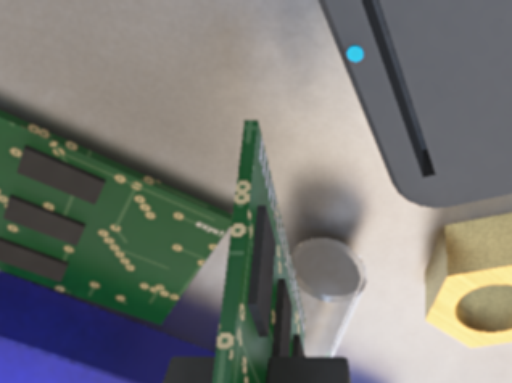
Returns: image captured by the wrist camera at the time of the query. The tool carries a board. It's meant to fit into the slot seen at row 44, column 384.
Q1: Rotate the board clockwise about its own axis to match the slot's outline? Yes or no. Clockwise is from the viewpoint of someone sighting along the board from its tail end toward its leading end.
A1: no
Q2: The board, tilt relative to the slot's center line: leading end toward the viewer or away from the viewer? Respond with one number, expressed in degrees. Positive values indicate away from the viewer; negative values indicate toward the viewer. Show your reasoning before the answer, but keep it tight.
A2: If it were straight, the board would be seen about 48° from end-on
It's seen about 51° from end-on
Its tail end leans 51 - 48 = 3° away from the viewer, so its leading end points toward the viewer
Answer: -3
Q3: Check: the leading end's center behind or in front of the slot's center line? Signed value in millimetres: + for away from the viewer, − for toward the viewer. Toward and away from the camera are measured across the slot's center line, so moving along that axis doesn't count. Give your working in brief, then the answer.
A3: Leading end at [281, 238], slot at [384, 44]
Gap along the axis ≈ 9.4 mm
Pushed straight in, it lands at [286, 191]
Its miss has a component of 156.9 px away from the viewer
Scale that way ≈ 6.09 px/mm
Offset = 156.9 / 6.09 = 25.8 mm
Answer: 25.8
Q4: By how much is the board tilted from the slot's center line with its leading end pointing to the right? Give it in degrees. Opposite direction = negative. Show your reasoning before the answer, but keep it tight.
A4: Leading end at [281, 238]
10 mm back along its center line: [276, 295]
If it were straight, that would be at [274, 293]
The difference has a component of 2.0 px to the right
At about 7.44 px/mm, that's 2.0 / 7.44 = 0.3 mm
Its tail end leans asin(0.3 / 10) = 2° that way, so its leading end points to the left
Answer: -2
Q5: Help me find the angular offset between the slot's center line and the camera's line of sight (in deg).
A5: 33
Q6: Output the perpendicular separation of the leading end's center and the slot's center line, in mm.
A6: 28.2
